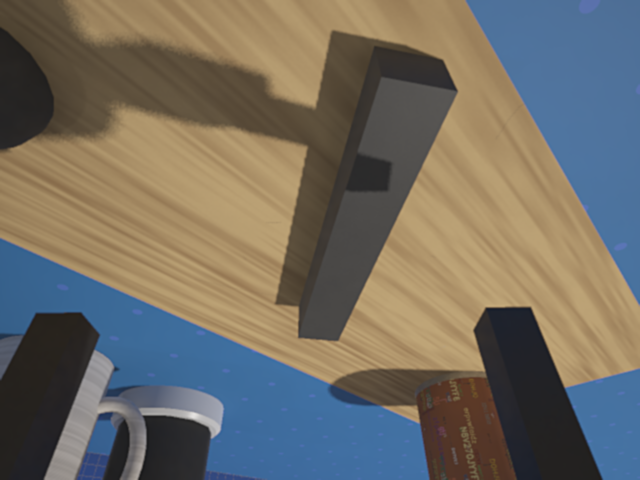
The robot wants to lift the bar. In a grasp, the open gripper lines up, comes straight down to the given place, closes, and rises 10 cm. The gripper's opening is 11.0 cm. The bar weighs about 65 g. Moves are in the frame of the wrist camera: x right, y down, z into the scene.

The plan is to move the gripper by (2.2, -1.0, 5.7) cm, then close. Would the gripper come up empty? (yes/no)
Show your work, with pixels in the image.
Open fingertips: (218, 272) and (477, 269)
Their height above the table: 2.6 cm
Way in: clear.
Between the pads: nothing. They close 0.5 cm short of it.
Answer: yes

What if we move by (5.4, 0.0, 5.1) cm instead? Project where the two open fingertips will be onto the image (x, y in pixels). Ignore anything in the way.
(292, 297) and (560, 294)

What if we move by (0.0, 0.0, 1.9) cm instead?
(123, 311) and (456, 307)

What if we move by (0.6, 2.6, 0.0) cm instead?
(112, 415) and (499, 410)
